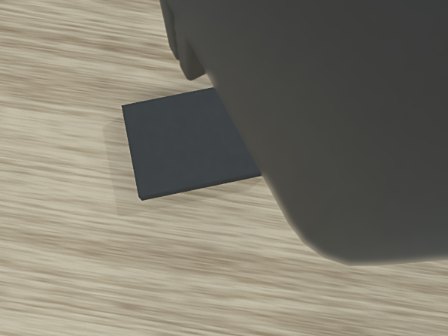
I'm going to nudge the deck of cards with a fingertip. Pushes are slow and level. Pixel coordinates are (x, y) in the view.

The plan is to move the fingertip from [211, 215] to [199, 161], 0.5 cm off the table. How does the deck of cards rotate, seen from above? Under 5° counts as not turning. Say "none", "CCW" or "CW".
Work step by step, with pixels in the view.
In the view, it goes mostly up.
The center of mass is at [196, 140].
The push's line passes through the center of mass.
Pushing up, through the center of mass, slides it with almost no turn.
Answer: none
